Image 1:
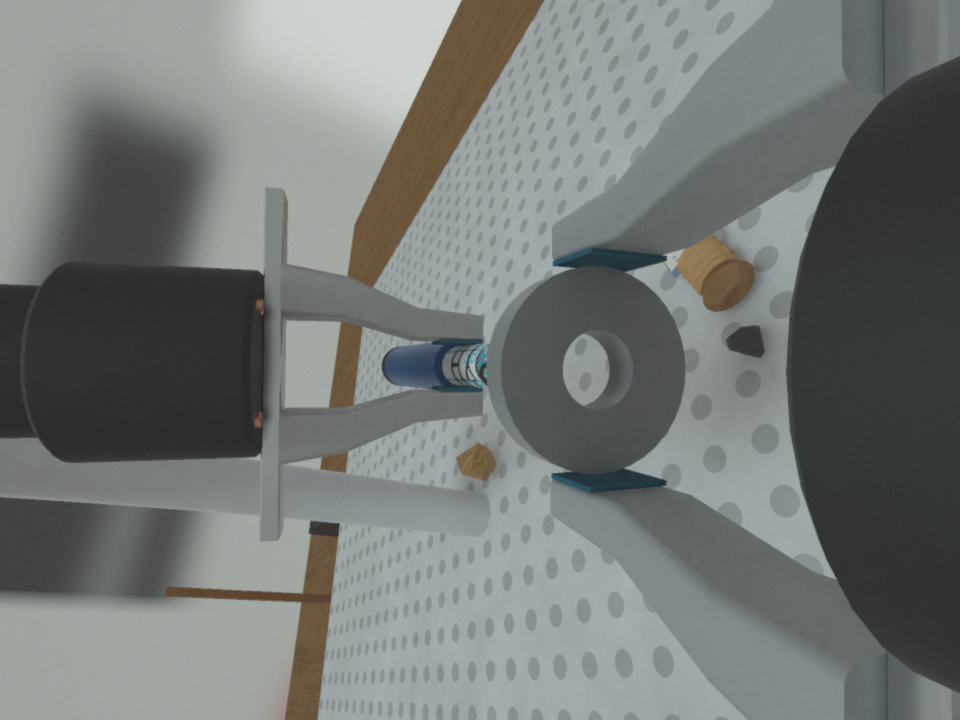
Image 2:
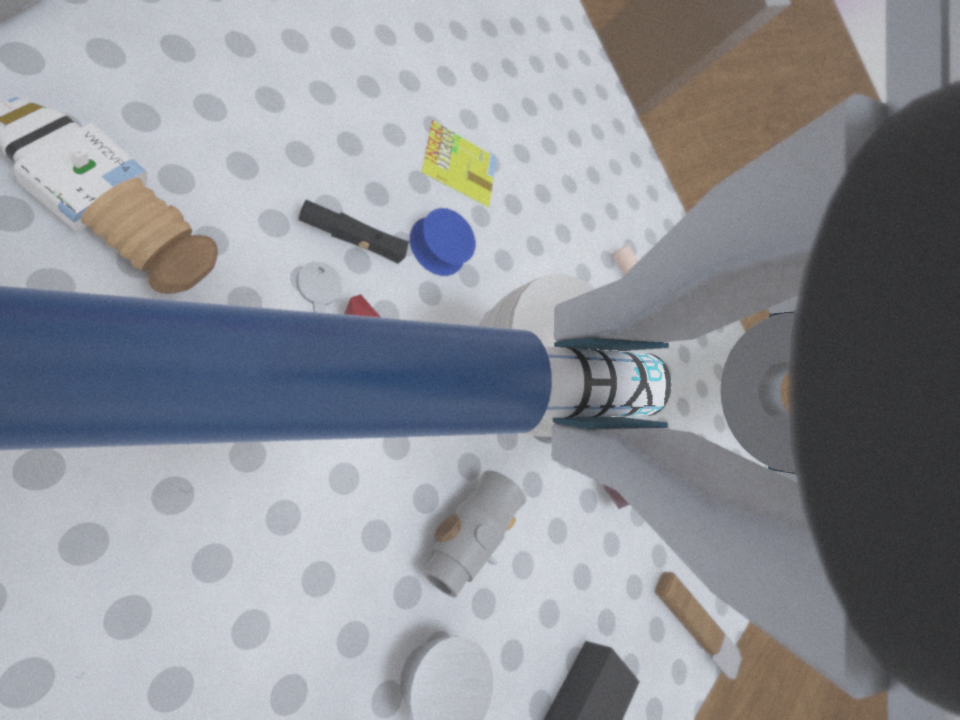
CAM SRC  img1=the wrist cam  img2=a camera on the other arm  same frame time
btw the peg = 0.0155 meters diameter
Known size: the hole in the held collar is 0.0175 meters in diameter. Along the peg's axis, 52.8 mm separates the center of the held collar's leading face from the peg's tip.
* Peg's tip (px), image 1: [498, 365]
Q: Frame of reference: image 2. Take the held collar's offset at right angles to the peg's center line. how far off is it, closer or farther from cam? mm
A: closer, 3.3 mm
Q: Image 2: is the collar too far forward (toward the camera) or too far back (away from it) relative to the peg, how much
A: too far forward, 3.3 mm
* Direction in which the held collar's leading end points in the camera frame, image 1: [-0.30, 0.01, 0.95]
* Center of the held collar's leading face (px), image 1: [577, 369]
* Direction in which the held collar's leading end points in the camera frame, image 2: [-0.90, -0.04, -0.43]
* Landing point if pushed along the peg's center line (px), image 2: [656, 389]
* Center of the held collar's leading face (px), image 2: [785, 391]
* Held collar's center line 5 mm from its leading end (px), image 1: [587, 369]
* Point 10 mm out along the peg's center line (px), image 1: [511, 365]
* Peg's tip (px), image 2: [646, 384]
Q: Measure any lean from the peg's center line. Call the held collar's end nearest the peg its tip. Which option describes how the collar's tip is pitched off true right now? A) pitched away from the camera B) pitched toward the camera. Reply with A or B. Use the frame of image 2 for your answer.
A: A
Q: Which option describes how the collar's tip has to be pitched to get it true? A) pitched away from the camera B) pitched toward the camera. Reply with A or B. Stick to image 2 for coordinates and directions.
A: B
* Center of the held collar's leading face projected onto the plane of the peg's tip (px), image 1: [489, 368]
